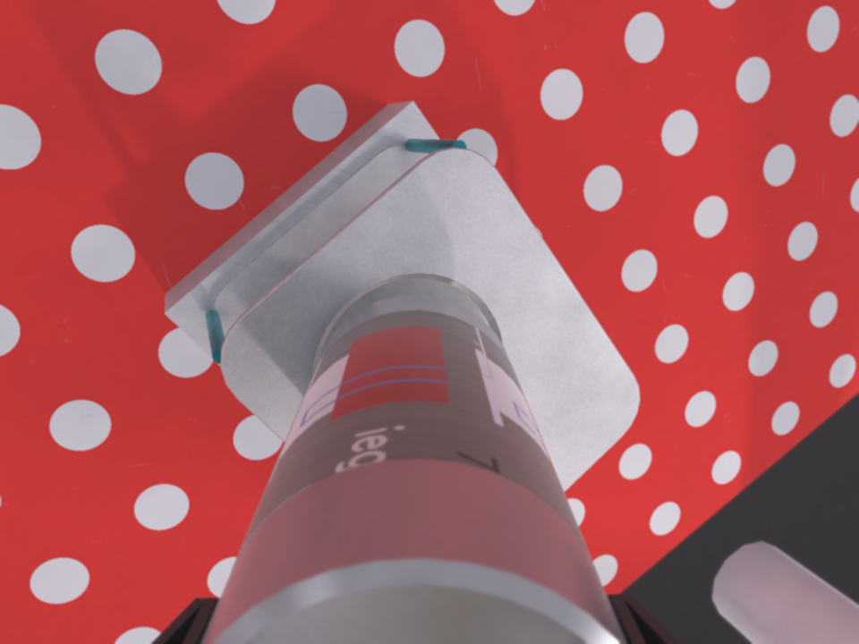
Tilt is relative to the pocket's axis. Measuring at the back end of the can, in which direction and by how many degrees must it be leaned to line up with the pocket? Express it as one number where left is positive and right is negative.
-19°
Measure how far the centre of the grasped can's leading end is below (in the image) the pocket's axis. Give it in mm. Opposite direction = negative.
+0.7
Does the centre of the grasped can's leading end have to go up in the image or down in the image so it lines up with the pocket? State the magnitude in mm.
0.7 mm up
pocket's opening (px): (412, 372)
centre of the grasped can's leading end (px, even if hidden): (414, 388)
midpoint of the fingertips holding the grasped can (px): (414, 614)
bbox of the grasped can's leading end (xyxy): [322, 299, 506, 471]
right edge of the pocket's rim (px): (498, 361)
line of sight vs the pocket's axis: 28°
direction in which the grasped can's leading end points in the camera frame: [-0.02, -0.28, 0.96]
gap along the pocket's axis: 12.3 mm
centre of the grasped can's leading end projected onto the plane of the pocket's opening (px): (402, 376)
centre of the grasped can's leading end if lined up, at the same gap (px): (425, 385)
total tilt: 19°
